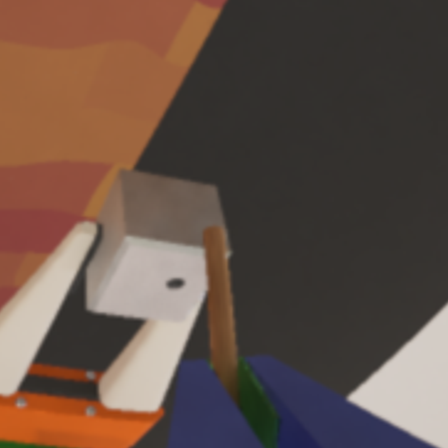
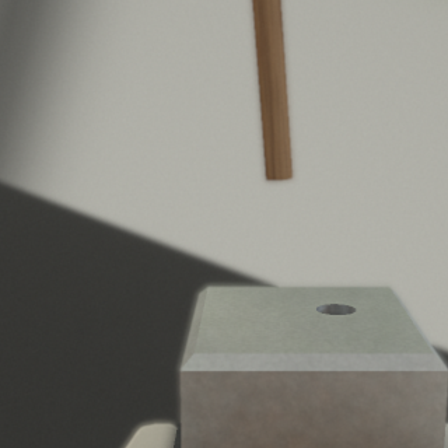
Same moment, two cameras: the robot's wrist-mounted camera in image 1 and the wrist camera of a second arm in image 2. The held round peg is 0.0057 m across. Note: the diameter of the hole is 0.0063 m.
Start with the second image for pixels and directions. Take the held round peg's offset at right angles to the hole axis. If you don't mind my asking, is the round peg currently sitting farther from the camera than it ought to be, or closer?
farther
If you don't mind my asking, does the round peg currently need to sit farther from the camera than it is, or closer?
closer
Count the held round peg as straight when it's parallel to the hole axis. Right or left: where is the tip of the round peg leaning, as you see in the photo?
right
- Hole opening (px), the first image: (175, 283)
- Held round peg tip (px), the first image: (213, 232)
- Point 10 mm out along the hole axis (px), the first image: (178, 308)
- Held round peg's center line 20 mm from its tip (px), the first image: (218, 292)
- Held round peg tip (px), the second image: (279, 179)
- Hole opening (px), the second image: (336, 309)
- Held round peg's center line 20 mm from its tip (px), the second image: (272, 76)
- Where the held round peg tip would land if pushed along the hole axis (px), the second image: (278, 254)
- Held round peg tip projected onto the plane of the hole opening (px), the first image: (204, 192)
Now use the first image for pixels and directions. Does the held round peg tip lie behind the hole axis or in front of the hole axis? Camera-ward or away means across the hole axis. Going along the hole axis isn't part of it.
In front
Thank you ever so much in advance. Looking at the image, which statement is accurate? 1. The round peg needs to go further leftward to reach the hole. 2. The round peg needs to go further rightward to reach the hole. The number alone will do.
1
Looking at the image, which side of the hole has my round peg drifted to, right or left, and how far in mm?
Right, 13.4 mm
